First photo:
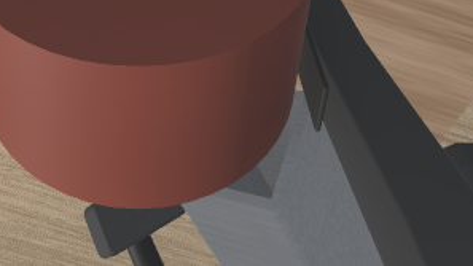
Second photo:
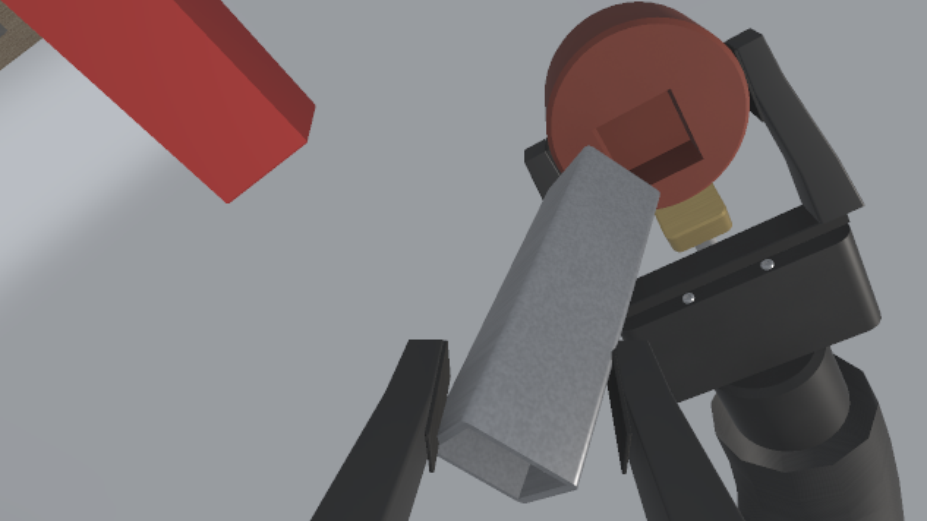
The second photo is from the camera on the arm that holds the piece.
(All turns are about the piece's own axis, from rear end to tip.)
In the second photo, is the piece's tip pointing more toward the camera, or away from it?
away

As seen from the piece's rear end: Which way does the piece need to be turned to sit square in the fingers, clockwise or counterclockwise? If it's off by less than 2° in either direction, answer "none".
counterclockwise
